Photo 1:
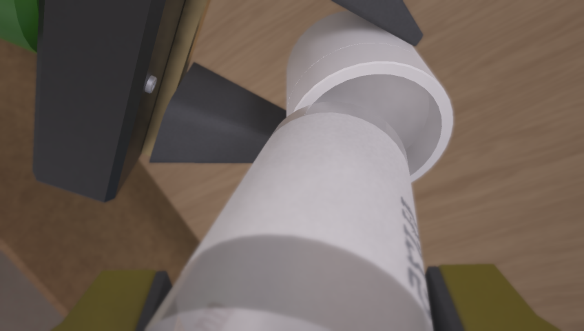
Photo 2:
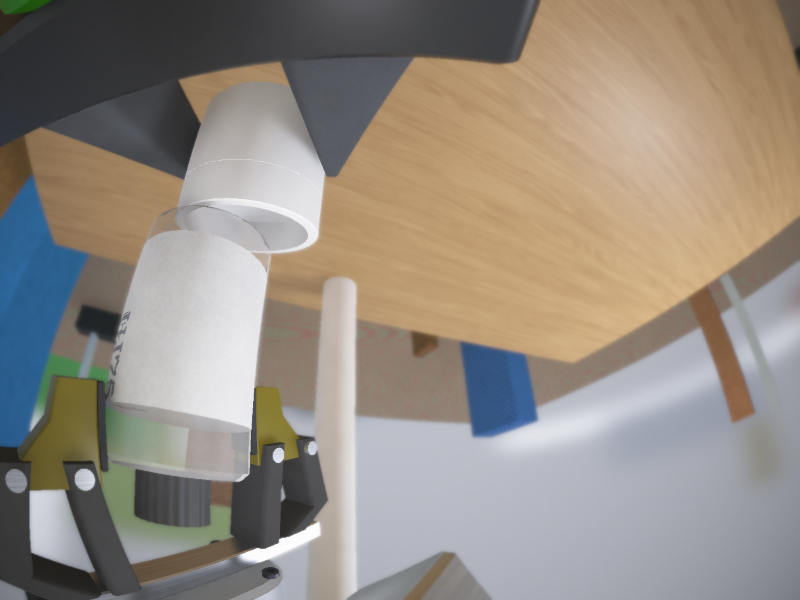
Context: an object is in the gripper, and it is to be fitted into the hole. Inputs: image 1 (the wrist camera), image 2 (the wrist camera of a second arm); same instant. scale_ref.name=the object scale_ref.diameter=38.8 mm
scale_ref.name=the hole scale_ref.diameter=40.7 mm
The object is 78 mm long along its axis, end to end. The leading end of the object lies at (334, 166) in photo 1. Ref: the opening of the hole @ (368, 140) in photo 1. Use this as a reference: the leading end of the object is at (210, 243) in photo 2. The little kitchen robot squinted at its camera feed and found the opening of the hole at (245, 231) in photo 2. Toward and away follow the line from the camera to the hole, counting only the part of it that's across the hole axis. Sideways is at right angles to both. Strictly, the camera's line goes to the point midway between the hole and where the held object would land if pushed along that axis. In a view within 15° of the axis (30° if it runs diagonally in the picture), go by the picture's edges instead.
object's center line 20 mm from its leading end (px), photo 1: (325, 208)
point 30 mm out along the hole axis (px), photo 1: (393, 221)
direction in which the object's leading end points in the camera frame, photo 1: [0.21, -0.48, 0.85]
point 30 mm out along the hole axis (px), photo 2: (235, 326)
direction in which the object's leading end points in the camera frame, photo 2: [-0.04, -0.89, 0.45]
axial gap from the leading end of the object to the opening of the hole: 6.1 mm
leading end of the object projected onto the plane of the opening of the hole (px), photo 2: (214, 224)
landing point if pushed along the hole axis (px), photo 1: (332, 152)

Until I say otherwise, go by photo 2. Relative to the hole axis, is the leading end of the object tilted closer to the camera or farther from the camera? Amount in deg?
16 degrees farther

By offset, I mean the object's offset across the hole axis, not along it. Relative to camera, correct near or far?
Far

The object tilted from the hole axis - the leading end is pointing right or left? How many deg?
5 degrees right

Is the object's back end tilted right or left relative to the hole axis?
left

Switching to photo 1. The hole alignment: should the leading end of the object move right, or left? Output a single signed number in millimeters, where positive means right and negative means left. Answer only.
10.8

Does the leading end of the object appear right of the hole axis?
no
